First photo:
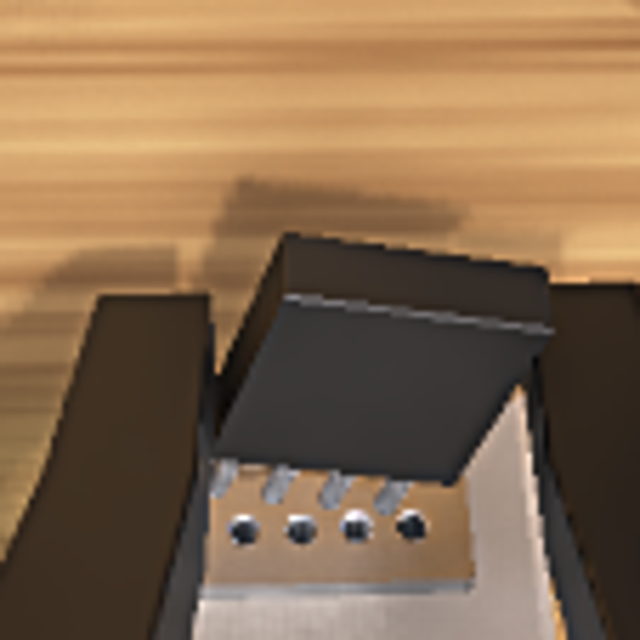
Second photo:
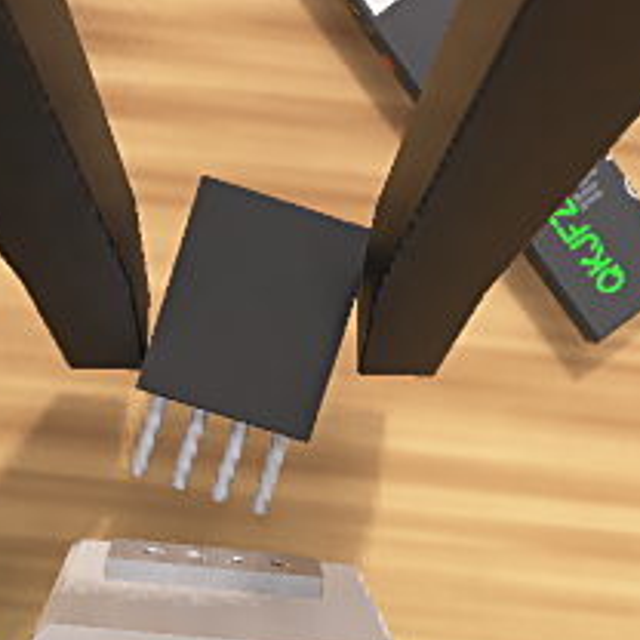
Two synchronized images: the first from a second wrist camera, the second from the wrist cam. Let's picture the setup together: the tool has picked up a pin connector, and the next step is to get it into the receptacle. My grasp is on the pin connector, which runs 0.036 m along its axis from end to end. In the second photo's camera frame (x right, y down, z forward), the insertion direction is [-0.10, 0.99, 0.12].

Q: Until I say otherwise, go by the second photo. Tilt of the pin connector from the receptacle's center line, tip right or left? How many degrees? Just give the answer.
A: Left, 12 degrees
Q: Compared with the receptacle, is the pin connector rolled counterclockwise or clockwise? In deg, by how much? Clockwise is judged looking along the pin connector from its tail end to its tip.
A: Clockwise, 2 degrees
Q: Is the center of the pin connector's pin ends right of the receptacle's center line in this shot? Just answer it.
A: No
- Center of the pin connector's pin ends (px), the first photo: (300, 497)
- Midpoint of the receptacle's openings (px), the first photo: (328, 528)
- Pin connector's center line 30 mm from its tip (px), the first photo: (397, 321)
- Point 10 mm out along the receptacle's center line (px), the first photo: (335, 477)
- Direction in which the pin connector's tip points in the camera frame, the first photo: [-0.27, 0.62, 0.74]
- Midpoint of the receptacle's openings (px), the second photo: (215, 557)
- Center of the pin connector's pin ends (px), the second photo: (197, 492)
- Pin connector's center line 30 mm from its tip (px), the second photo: (273, 252)
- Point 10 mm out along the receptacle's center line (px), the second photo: (223, 476)
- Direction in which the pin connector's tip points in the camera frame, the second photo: [-0.31, 0.95, 0.10]
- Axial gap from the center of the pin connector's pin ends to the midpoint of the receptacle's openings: 7.9 mm
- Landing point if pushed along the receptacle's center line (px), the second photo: (190, 556)
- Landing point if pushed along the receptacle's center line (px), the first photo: (296, 536)
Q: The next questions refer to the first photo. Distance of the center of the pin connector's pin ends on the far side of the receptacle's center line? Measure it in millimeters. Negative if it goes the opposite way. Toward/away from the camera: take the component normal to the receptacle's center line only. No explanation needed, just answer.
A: -1.2
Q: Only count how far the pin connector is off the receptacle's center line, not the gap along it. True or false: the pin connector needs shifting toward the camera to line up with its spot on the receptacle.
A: False
